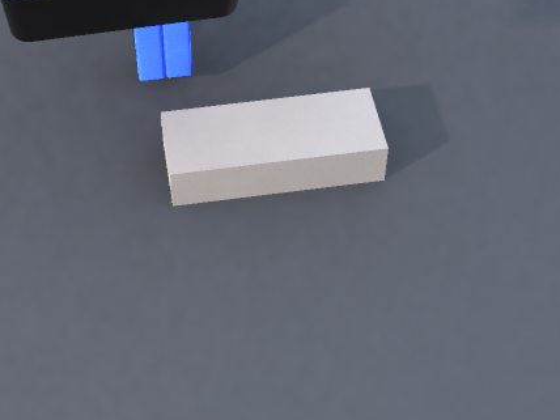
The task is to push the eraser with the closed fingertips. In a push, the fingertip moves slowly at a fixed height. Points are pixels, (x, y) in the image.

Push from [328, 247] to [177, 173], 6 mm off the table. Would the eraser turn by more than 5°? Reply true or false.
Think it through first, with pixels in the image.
In the image, it goes mostly left.
The center of mass is at [272, 146].
The push's line passes below the center of mass.
Pushing left, below the center of mass, turns it clockwise.
Answer: true
